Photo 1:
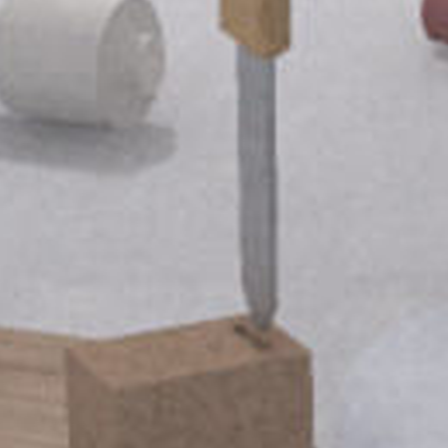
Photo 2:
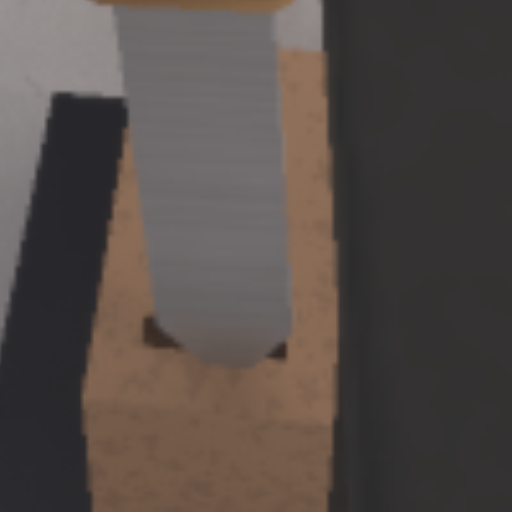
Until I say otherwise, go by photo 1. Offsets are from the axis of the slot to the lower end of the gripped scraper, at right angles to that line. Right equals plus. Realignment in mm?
-1.8 mm
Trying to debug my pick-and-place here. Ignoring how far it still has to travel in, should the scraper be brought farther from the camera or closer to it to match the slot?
Closer
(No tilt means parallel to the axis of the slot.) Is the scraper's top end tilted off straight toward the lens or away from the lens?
Toward the lens, 3 degrees.
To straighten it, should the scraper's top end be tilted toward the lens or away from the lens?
Away from the lens, 3 degrees.
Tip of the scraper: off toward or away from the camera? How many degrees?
Away, 3°
